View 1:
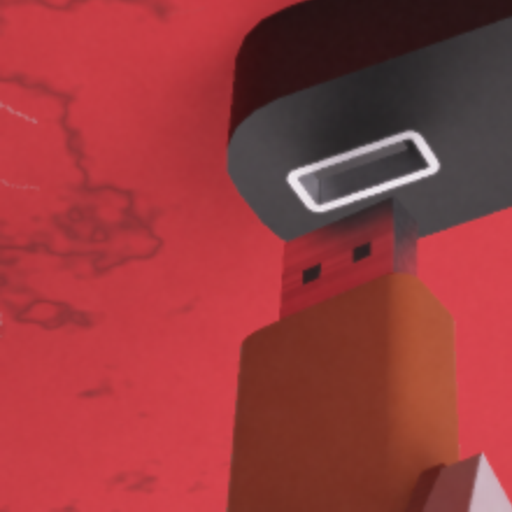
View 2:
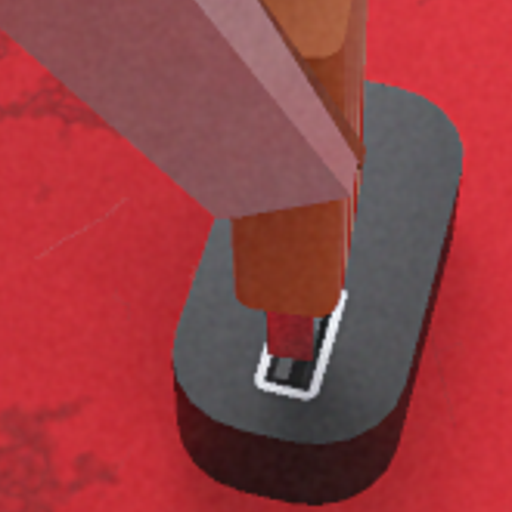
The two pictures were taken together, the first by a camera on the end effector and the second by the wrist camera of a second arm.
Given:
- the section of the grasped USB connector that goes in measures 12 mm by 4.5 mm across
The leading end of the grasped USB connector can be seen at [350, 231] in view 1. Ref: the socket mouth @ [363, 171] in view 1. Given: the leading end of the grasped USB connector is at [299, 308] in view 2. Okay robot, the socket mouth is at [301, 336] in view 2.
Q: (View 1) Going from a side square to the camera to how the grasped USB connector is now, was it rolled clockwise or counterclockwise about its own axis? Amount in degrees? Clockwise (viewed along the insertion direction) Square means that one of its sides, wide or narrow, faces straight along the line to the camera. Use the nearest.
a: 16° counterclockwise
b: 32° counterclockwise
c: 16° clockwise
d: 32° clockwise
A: b
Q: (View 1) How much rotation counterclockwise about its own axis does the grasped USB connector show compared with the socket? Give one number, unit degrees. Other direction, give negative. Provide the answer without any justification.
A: +6
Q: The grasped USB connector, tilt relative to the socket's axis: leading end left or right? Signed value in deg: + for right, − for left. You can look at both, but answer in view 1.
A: 0
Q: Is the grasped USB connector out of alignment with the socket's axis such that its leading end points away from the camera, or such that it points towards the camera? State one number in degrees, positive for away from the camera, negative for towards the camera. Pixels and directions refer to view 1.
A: +1
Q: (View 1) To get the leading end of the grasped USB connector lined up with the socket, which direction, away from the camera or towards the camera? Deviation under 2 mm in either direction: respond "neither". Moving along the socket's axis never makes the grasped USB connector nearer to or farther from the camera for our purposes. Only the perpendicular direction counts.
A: neither
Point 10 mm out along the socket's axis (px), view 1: [363, 249]
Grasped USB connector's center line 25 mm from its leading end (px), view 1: [345, 451]
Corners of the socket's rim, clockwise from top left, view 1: [295, 176], [411, 136], [431, 167], [317, 206]
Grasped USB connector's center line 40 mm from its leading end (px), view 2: [297, 38]
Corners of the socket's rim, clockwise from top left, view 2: [293, 283], [338, 293], [309, 392], [263, 382]
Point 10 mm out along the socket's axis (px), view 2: [303, 282]
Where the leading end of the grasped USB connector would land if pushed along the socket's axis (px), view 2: [298, 347]
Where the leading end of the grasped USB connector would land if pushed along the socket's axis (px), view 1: [351, 176]
